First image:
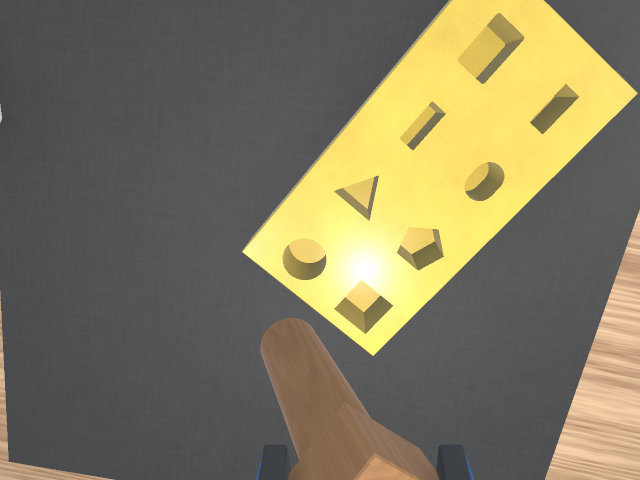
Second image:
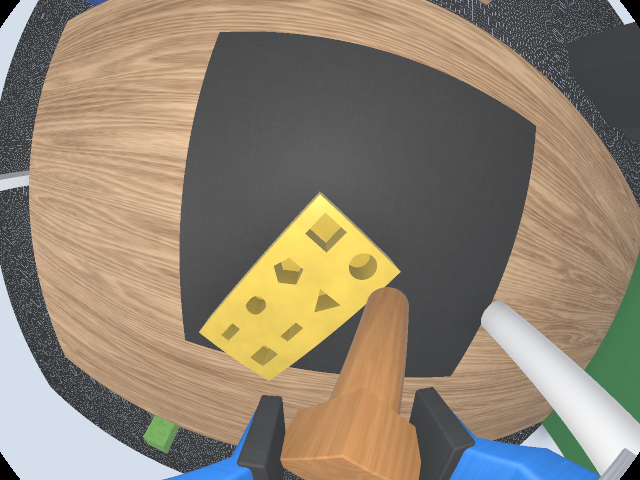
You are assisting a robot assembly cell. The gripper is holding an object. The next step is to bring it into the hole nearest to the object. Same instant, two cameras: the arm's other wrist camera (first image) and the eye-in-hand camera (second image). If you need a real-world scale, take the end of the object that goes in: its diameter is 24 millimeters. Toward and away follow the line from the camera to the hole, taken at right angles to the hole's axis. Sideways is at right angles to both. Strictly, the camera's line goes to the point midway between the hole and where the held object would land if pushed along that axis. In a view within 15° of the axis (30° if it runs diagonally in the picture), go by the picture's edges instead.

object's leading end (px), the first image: [288, 344]
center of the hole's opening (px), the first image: [304, 259]
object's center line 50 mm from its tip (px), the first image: [322, 413]
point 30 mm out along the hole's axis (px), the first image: [299, 278]
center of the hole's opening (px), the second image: [363, 266]
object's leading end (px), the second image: [387, 306]
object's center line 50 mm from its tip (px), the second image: [374, 370]
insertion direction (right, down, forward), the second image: [0.00, -0.26, 0.96]
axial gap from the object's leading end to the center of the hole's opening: 83.2 mm
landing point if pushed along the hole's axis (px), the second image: [363, 256]
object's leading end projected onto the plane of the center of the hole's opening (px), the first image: [306, 274]
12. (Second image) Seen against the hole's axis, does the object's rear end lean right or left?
left
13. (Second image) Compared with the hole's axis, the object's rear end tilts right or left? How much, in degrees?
left, 18.0°
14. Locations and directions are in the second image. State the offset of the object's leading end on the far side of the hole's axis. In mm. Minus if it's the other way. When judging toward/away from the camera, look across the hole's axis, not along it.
-8.6
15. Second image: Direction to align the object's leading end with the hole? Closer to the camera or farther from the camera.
farther
